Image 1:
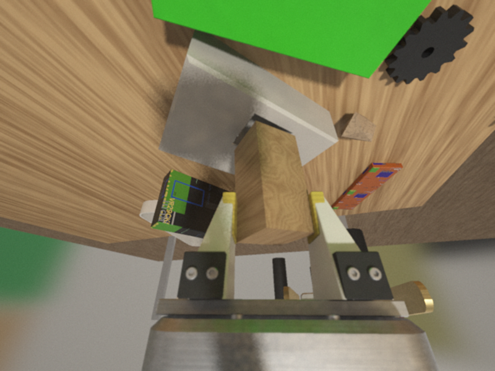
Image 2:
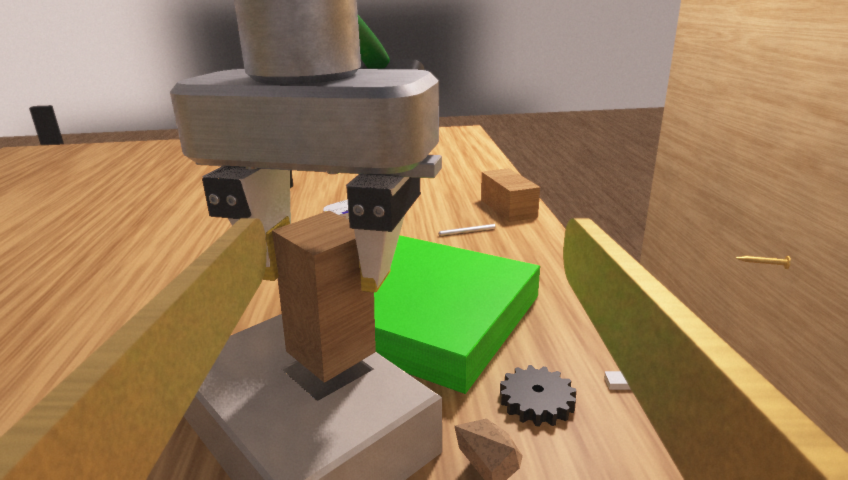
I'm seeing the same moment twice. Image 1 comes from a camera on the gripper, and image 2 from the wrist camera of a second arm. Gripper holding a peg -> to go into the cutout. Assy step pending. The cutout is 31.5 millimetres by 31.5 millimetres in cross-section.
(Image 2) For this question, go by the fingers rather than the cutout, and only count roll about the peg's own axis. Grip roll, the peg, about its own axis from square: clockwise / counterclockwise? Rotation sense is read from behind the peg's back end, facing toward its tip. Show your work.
Across its tip, its midline runs from [304, 366] to [355, 338]
Square in the fingers, that would run from [317, 372] to [342, 333]
So it's rolled about 30° clockwise
Answer: Clockwise

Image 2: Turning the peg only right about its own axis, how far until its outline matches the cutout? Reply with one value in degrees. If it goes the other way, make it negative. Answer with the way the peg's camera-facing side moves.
-3

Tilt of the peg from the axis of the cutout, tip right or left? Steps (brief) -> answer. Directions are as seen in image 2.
Tip at [330, 351]
50 mm back along its center line: [324, 262]
If it were straight, that would be at [320, 260]
The difference has a component of 3.7 px right
At about 2.27 px/mm, that's 3.7 / 2.27 = 1.6 mm
Its back end leans asin(1.6 / 50) = 2° that way, so its tip points left
Answer: Left

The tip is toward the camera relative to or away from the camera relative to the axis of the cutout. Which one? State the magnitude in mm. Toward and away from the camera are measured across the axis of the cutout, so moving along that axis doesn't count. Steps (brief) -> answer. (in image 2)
Image 2: tip at [330, 351], cutout at [327, 368]
Image 1: tip at [263, 143], cutout at [261, 138]
Let g be the gap along the axis, d the offset away from image 2's camera, and s the offset to the right in image 2
s ≈ 2.7 mm
In image 2 it looks 7.7 mm out along the axis: 0.8 g + 0.6 d = 7.7
In image 1 it looks 3.1 mm out along the axis: 0.72 g - 0.64 d - 0.28 s = 3.1
Solving: g = 7.7 mm, d = 2.6 mm
Answer: Away, 2.6 mm

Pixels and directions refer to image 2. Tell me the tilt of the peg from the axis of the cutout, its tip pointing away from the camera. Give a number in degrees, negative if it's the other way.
+3
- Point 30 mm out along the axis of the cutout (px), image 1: [262, 172]
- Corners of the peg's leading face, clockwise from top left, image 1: [255, 120], [295, 135], [269, 160], [234, 150]
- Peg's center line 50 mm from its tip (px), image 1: [271, 210]
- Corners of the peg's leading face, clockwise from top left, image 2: [286, 351], [336, 325], [375, 352], [324, 382]
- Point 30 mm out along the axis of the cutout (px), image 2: [320, 316]
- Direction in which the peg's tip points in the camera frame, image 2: [-0.02, 0.89, 0.46]
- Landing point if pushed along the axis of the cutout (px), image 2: [332, 364]
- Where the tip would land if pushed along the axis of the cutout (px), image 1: [263, 135]
